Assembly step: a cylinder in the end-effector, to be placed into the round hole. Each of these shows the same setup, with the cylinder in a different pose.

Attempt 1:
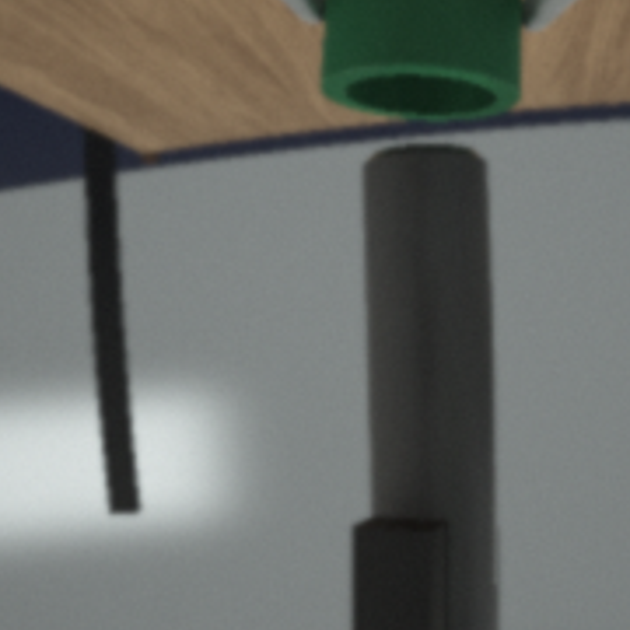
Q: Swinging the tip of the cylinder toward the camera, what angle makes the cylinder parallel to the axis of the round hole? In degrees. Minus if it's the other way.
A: 1.0

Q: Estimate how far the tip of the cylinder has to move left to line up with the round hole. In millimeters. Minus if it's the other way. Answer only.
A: 1

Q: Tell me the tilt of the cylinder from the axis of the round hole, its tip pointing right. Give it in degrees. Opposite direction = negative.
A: -4.6

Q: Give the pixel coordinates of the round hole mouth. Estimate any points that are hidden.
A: (420, 96)

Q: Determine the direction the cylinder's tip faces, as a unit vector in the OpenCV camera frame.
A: [-0.02, -1.00, 0.03]

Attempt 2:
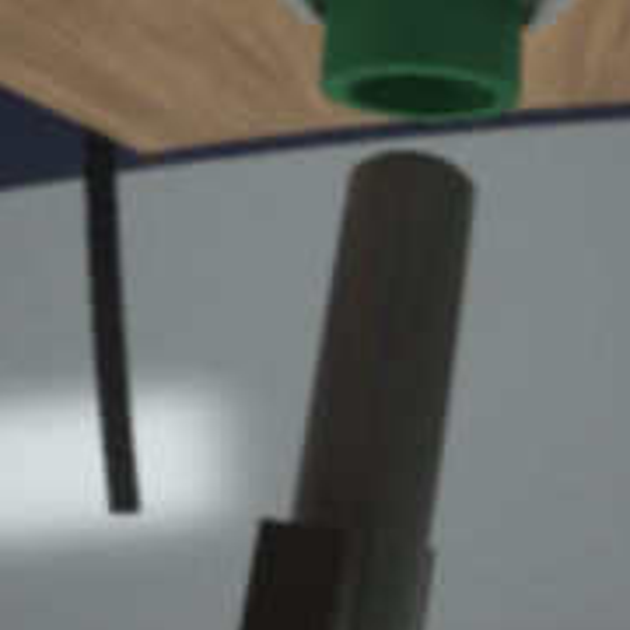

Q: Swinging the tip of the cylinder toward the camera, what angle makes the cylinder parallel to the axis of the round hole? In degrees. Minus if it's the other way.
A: 16.2

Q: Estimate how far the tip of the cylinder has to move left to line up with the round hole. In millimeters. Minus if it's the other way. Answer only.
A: 0

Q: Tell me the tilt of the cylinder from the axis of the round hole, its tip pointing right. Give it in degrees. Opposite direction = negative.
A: 5.0

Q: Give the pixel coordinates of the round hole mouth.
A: (420, 96)

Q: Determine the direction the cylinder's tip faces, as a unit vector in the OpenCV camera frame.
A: [0.16, -0.95, 0.28]

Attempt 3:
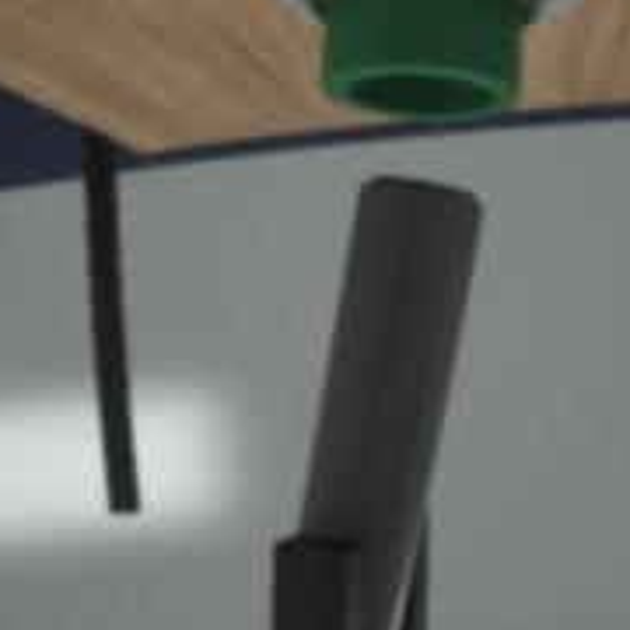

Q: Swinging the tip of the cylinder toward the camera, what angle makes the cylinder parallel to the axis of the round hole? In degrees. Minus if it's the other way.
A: -2.6

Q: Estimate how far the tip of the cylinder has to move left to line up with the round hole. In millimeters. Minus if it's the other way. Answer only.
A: 1

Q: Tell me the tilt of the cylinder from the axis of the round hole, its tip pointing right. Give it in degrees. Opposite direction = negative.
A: 7.6

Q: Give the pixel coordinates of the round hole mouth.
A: (420, 96)

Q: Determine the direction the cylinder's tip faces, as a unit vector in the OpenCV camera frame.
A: [0.18, -0.98, -0.05]

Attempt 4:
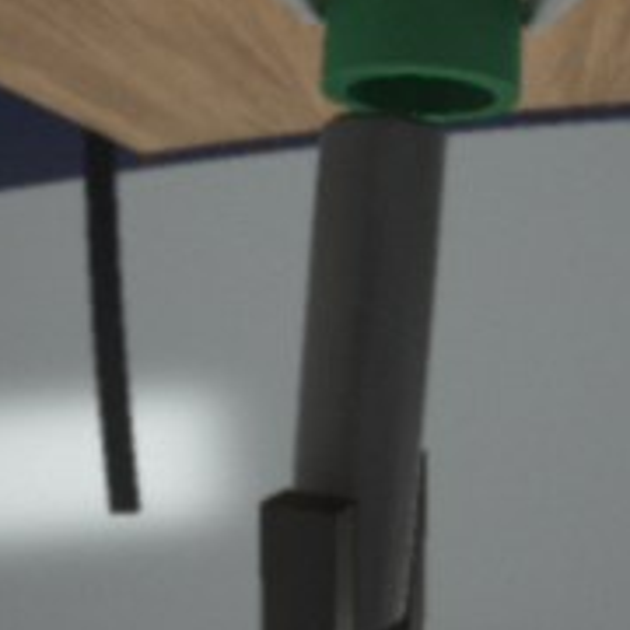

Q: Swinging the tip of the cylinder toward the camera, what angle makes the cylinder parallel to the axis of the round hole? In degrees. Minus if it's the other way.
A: -1.4

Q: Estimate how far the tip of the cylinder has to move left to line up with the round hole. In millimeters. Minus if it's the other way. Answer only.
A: -6

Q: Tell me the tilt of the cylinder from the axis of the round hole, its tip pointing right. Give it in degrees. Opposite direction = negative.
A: 1.7

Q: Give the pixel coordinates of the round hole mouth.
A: (420, 96)

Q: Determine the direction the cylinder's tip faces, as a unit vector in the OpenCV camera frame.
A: [0.08, -1.00, -0.02]

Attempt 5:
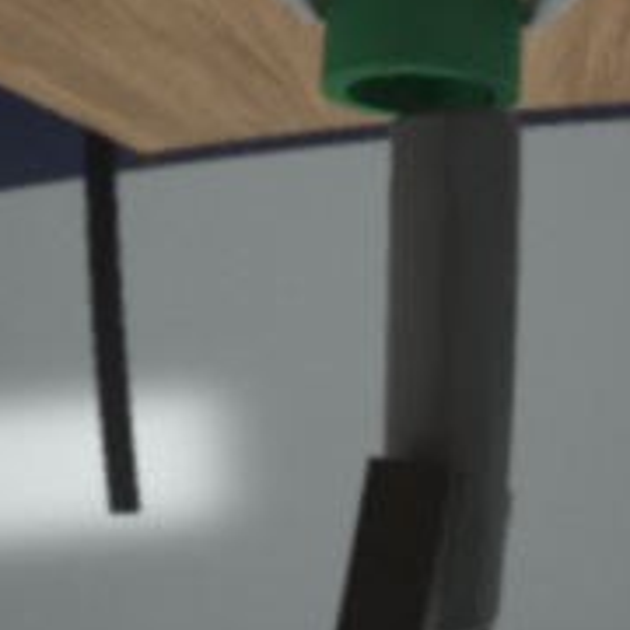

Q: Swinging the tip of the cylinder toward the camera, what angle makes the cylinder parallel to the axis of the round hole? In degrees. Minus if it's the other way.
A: -3.8

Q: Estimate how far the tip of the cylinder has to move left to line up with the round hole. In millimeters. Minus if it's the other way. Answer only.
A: 6

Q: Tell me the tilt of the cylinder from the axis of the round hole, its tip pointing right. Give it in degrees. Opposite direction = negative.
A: -1.4

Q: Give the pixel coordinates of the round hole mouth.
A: (420, 96)

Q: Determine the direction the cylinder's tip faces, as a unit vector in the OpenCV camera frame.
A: [0.03, -1.00, -0.06]

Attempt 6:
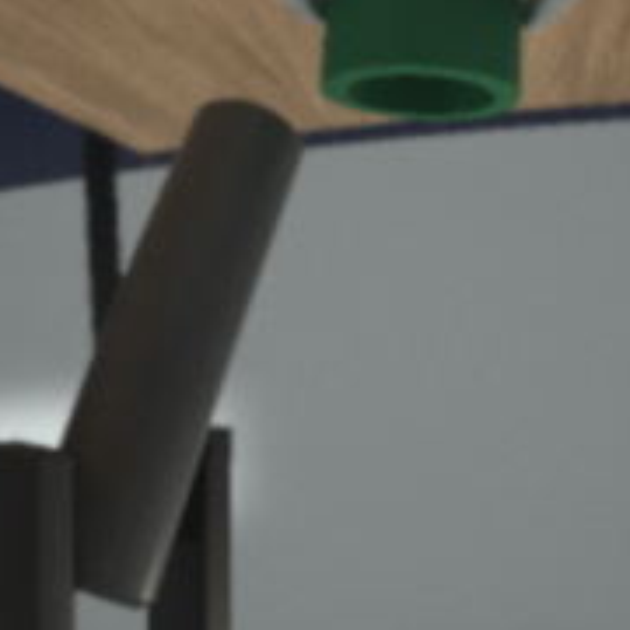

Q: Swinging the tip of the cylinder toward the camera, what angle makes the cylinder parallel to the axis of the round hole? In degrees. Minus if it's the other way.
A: 22.8

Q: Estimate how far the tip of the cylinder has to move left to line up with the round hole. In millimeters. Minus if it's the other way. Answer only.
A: -31

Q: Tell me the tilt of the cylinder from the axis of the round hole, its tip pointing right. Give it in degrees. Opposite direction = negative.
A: 12.9

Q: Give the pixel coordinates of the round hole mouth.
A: (420, 96)

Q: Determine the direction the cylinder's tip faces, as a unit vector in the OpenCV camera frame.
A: [0.25, -0.88, 0.39]

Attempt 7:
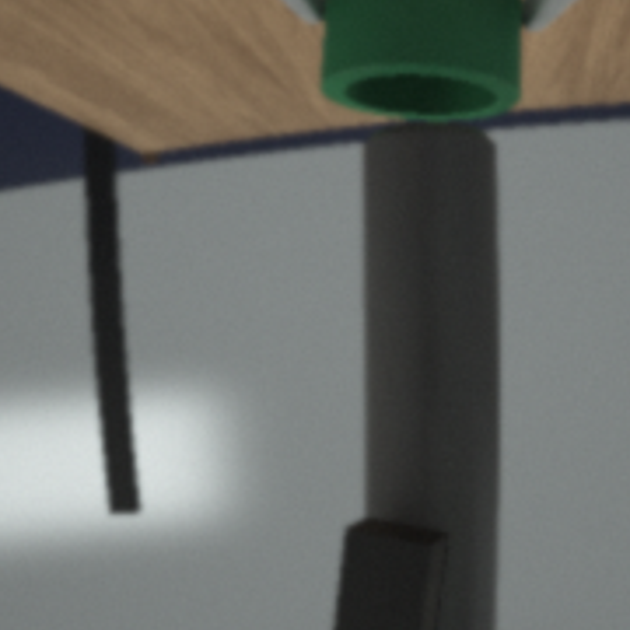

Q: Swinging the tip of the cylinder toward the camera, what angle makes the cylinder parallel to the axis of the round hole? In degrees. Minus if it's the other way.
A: 1.6

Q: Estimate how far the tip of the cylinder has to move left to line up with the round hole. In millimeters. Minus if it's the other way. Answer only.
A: 2

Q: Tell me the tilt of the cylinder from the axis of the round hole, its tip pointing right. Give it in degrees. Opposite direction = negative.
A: -3.4

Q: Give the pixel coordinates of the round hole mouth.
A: (420, 96)

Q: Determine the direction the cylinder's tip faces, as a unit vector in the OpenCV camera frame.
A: [0.00, -1.00, 0.04]

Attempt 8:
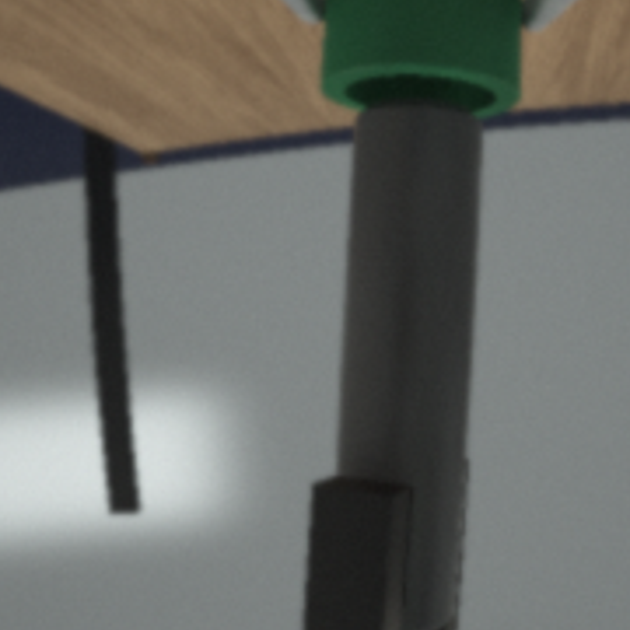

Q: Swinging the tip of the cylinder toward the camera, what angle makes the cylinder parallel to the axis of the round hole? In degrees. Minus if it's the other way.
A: 0.0

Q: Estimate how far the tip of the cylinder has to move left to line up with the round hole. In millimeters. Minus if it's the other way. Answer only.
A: 0

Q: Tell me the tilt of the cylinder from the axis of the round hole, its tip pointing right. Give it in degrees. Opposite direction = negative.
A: 0.0

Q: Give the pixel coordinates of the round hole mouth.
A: (420, 96)

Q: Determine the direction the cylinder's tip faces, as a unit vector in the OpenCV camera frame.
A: [0.06, -1.00, 0.01]
